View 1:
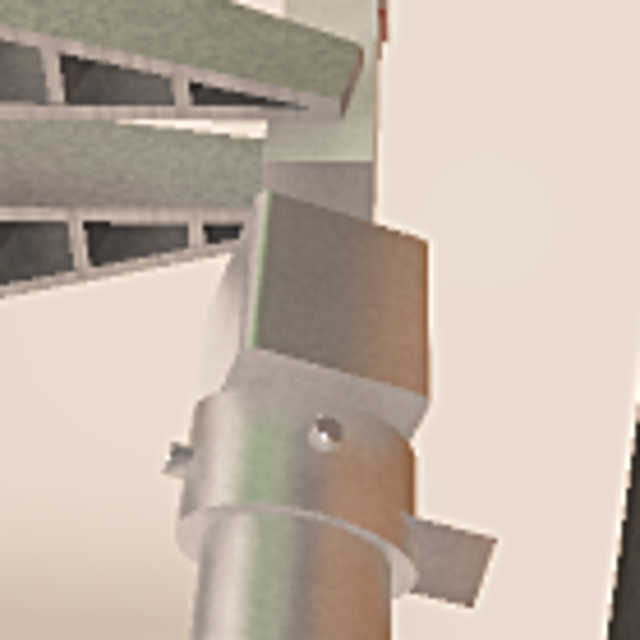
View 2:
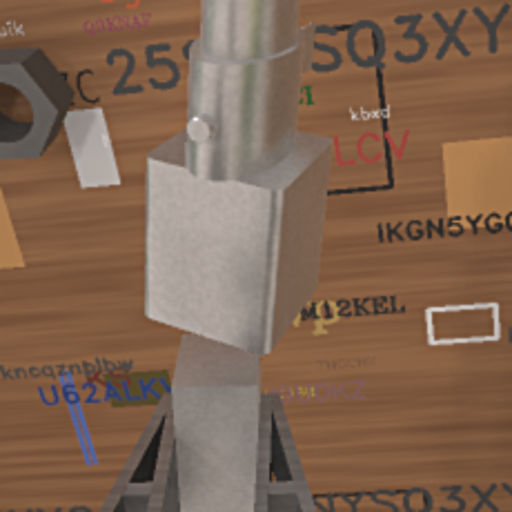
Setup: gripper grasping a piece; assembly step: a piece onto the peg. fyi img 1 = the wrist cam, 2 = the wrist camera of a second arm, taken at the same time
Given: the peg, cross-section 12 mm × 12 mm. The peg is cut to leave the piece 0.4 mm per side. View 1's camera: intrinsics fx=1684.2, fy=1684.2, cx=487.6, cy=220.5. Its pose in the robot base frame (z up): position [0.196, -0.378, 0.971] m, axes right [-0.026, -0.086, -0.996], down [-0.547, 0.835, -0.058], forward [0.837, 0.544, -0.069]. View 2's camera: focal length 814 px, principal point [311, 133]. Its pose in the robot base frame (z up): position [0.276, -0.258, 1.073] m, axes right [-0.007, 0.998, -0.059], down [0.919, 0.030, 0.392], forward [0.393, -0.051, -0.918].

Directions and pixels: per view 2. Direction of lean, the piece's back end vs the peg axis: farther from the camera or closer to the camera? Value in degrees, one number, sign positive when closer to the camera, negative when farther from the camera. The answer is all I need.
1

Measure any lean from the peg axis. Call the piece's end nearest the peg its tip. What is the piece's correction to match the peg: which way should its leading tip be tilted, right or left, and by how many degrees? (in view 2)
Right, 5 degrees

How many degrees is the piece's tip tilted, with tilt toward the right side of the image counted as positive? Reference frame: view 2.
-5°

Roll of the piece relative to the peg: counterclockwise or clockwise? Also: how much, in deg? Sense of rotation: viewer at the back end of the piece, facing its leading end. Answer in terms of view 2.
clockwise, 23 degrees

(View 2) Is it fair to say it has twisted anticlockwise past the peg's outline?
No
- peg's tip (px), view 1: [319, 207]
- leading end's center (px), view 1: [316, 278]
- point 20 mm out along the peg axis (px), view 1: [310, 314]
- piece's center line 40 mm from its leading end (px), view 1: [296, 570]
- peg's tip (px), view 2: [218, 358]
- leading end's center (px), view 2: [234, 301]
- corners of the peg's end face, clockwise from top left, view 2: [182, 333], [260, 333], [257, 385], [171, 386]
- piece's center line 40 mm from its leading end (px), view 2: [251, 28]
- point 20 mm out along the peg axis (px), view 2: [212, 239]
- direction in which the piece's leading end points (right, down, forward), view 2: [-0.09, 0.92, 0.38]
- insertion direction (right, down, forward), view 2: [-0.01, 0.92, 0.38]
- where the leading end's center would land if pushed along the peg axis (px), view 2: [236, 358]
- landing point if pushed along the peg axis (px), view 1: [320, 227]
